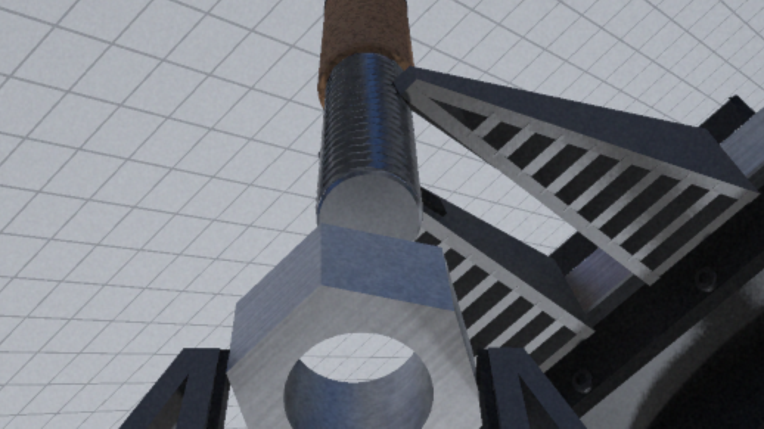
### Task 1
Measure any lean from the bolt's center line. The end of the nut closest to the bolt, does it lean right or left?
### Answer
It leans left.
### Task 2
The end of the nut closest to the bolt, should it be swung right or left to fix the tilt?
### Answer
It should be swung right.
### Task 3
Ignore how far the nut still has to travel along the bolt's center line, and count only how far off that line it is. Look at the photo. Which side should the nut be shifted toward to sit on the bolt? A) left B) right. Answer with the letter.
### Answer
B
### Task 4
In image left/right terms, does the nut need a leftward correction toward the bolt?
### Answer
No
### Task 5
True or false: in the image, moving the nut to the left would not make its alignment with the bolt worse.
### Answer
False
